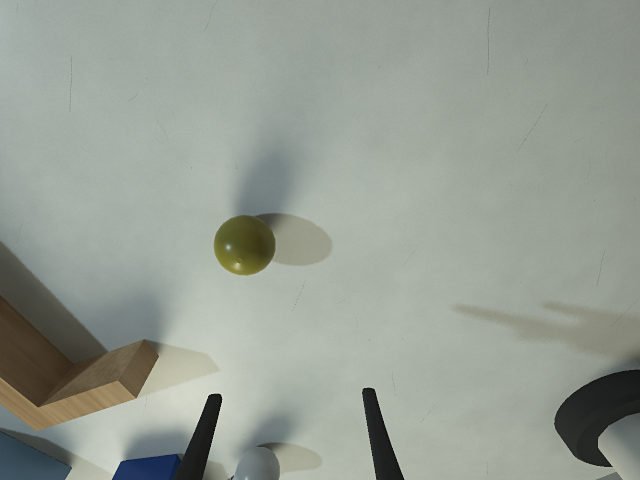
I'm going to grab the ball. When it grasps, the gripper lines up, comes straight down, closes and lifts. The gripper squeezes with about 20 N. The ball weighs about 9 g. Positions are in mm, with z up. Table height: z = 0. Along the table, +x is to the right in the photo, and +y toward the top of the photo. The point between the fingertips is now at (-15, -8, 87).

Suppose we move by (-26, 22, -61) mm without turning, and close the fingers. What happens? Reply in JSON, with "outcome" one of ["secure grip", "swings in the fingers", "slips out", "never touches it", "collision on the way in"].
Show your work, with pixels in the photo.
Open fingertips: (190, 252) and (290, 249)
Their height above the table: 26 mm
Way in: clear.
The fingers overlap it by 4 mm from their tips.
They meet a corner or a slope.
That's too steep for friction to hold.
Answer: {"outcome": "slips out"}

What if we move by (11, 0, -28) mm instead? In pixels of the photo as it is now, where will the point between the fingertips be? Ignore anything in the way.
(321, 333)

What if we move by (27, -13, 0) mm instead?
(370, 417)

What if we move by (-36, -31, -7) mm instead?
(205, 436)

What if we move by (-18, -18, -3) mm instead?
(245, 423)

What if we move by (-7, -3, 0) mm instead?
(273, 401)

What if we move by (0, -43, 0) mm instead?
(296, 467)
